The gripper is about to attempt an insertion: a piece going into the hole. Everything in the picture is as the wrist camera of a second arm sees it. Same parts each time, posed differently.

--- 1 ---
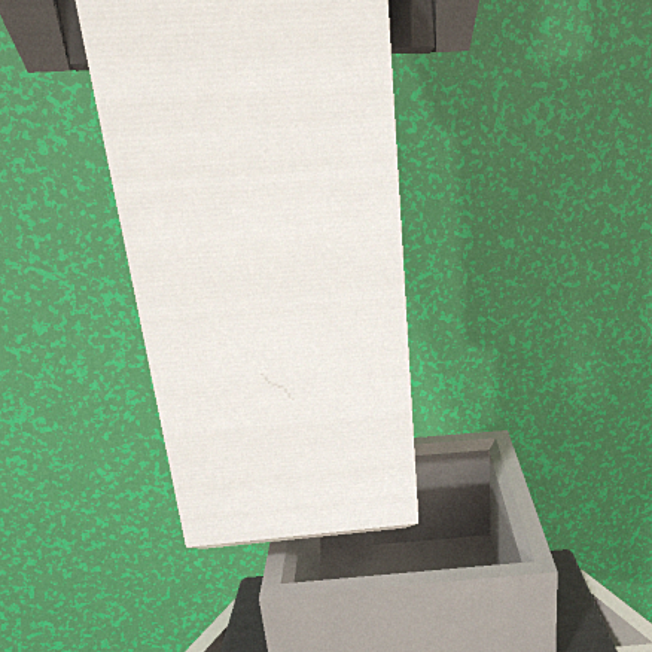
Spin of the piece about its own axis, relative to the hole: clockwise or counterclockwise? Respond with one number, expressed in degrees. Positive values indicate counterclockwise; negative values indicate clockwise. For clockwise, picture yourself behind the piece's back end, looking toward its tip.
2.3

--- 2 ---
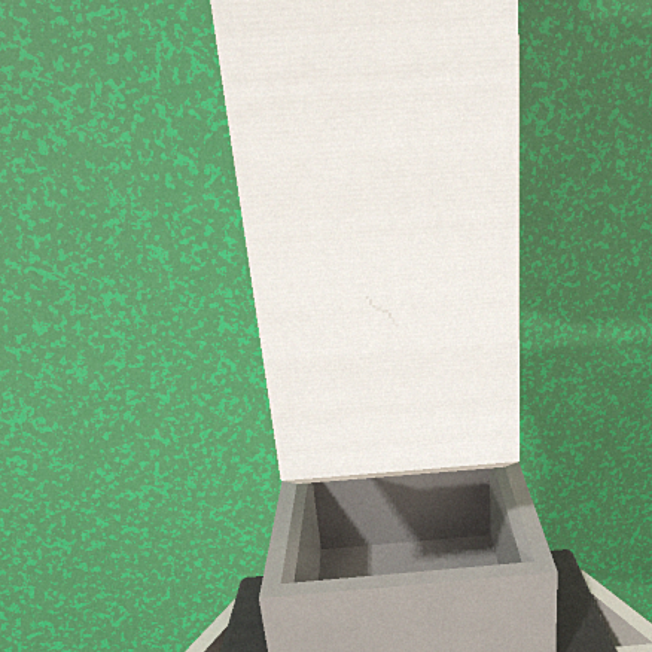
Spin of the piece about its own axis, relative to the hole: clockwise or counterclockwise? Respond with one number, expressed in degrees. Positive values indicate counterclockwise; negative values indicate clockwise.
0.0
